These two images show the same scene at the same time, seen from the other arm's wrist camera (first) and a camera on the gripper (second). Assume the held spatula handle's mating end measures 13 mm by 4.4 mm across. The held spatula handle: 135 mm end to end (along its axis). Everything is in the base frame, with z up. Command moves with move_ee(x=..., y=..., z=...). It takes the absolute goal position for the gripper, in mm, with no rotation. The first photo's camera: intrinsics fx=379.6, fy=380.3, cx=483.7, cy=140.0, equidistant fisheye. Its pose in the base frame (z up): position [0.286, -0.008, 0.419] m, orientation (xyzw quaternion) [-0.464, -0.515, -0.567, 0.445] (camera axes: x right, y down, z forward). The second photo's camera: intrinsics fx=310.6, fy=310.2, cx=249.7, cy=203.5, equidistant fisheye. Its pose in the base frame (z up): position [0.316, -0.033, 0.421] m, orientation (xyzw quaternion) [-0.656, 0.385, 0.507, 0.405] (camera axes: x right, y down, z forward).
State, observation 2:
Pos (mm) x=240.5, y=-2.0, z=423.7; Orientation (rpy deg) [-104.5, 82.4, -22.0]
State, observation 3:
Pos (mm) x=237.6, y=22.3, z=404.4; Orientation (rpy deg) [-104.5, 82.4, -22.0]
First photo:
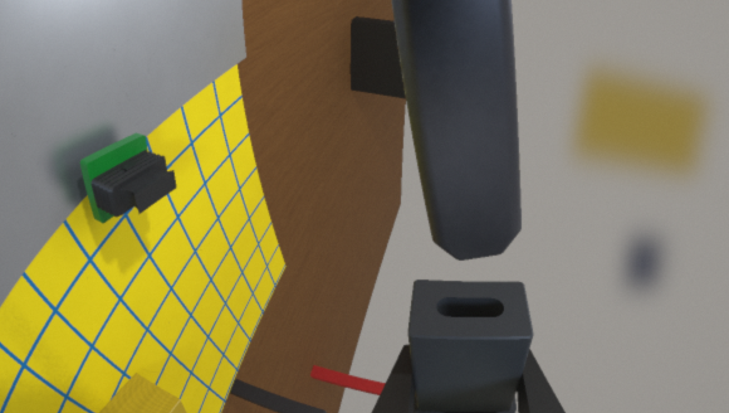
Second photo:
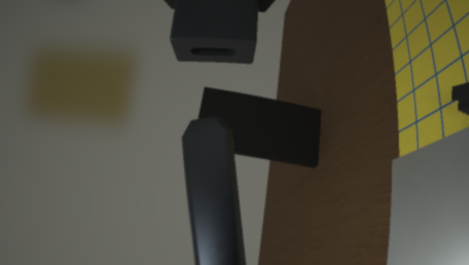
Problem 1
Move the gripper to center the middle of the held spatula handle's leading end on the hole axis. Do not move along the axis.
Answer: move_ee(x=234.5, y=30.7, z=403.7)
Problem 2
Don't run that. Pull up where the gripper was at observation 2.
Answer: x=240.5, y=-2.0, z=423.7
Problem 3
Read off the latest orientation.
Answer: [-104.5, 82.4, -22.0]
